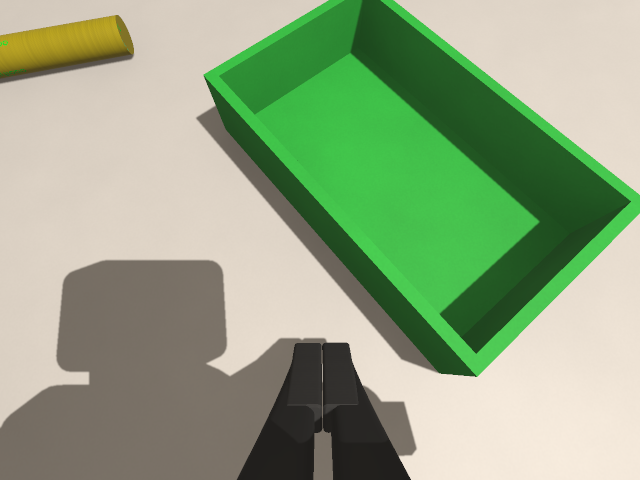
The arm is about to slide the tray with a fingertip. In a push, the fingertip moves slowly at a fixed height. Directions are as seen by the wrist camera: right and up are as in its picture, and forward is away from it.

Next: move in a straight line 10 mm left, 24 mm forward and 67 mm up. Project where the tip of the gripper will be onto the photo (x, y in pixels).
(296, 155)

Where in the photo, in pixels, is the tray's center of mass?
(396, 166)

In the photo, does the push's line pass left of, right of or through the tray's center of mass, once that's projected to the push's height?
Left of it

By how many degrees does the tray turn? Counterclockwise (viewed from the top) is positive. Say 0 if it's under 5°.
-14
